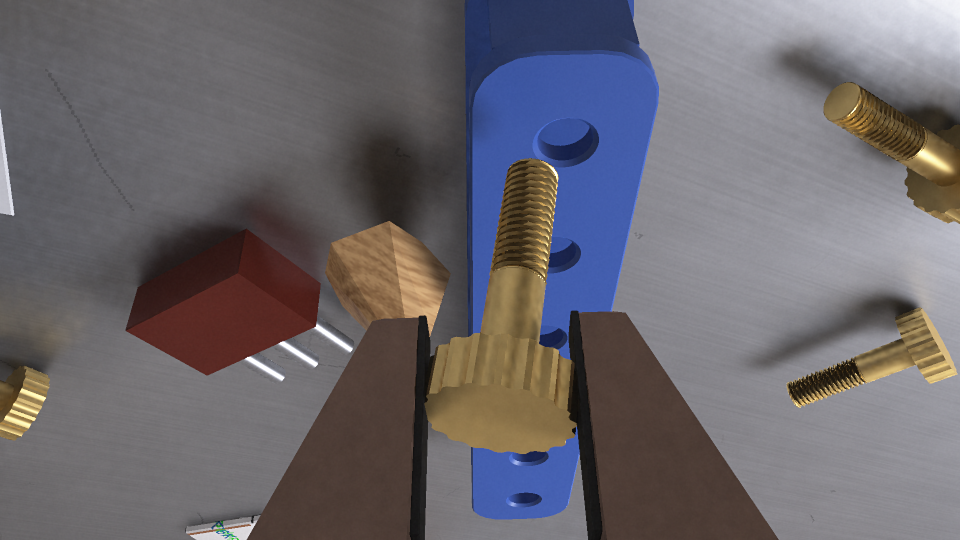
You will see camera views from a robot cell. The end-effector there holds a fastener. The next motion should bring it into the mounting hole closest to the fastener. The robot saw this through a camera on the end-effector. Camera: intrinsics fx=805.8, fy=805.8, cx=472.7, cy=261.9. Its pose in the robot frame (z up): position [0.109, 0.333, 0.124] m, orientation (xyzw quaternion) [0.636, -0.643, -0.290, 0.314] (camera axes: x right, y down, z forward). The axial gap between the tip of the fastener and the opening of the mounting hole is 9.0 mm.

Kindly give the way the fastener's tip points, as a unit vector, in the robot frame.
[0.06, -0.18, -0.98]
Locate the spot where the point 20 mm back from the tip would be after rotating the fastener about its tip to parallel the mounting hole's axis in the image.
(544, 279)
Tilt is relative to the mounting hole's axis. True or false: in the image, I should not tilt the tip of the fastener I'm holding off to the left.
False
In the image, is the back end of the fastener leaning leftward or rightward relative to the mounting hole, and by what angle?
Leftward, 11°
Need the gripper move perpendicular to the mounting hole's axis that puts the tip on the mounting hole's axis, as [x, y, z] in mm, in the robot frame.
[-1.9, -6.2, 0.0]
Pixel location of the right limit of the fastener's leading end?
(558, 174)
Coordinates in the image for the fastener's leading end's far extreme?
(535, 191)
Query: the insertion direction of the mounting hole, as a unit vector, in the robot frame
[0.00, 0.00, -1.00]
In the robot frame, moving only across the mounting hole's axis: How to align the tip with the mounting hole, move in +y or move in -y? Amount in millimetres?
6.2 mm -y
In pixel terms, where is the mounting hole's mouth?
(565, 143)
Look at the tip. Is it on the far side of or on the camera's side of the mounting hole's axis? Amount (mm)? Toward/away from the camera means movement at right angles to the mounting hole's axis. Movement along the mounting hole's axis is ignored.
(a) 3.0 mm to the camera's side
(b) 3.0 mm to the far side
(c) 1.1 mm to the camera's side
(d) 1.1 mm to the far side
a
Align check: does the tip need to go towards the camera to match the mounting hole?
no
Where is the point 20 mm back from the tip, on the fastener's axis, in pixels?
(517, 283)
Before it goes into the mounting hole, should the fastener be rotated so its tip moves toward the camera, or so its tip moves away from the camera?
It should be rotated so its tip moves away from the camera.
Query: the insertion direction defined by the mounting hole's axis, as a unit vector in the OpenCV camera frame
[-0.03, -0.77, 0.63]
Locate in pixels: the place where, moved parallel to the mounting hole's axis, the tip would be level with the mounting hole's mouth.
(527, 134)
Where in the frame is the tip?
(532, 174)
